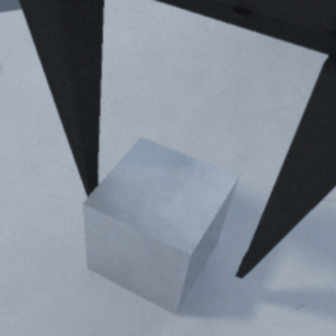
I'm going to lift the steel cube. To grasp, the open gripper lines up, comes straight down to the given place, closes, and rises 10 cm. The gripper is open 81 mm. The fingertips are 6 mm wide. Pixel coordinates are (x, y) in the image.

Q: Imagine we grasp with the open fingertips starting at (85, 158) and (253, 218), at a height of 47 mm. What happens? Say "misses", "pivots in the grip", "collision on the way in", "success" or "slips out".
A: success
